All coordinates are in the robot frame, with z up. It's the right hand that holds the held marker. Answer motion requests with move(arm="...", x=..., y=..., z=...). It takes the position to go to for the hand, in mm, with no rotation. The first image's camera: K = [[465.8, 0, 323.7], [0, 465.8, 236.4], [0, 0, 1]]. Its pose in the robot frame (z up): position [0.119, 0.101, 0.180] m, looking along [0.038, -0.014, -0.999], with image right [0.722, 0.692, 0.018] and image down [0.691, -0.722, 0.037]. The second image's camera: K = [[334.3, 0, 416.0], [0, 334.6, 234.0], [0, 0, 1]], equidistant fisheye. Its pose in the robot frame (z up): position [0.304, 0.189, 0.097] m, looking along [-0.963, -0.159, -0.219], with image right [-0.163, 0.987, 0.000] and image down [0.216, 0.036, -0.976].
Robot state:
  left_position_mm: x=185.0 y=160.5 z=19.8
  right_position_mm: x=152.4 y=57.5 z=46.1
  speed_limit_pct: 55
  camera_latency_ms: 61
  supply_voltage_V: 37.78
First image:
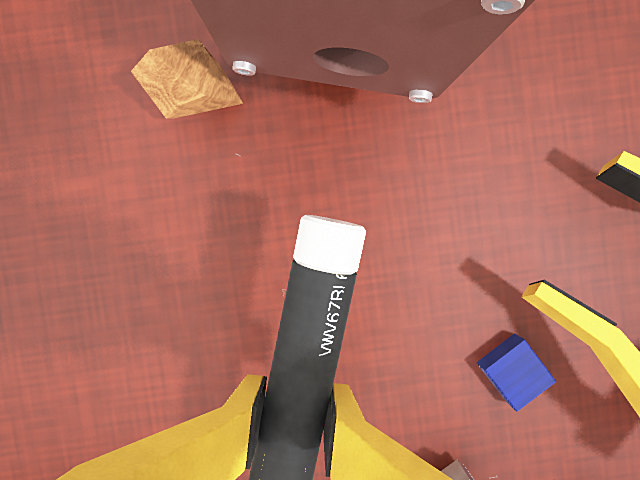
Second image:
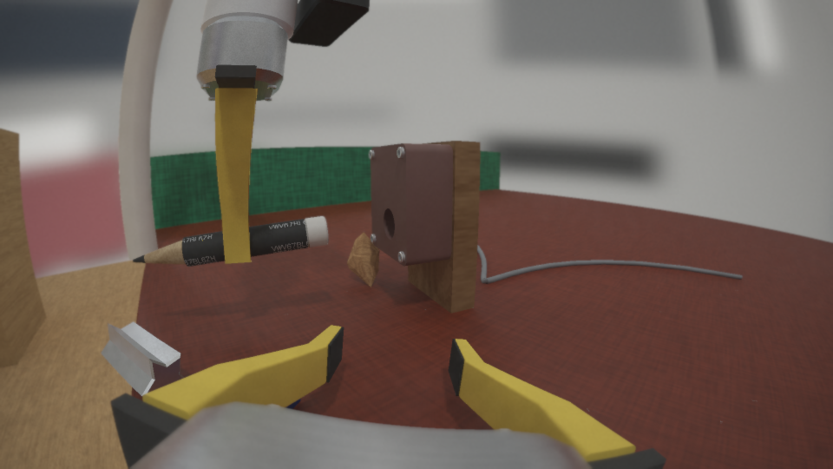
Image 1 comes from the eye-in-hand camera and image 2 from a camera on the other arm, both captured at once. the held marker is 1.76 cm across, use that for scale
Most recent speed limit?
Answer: 55%
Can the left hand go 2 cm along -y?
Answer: move(arm="left", x=185.0, y=140.5, z=19.8)
